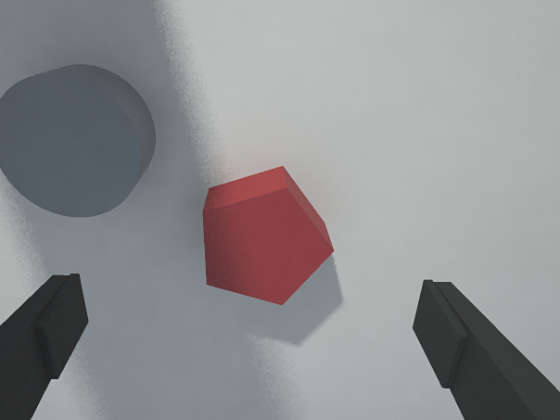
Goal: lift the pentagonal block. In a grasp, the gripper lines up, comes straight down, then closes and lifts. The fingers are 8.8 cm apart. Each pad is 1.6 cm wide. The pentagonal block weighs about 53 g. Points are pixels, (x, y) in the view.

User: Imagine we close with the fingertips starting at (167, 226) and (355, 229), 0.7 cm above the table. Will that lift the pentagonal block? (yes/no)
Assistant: yes
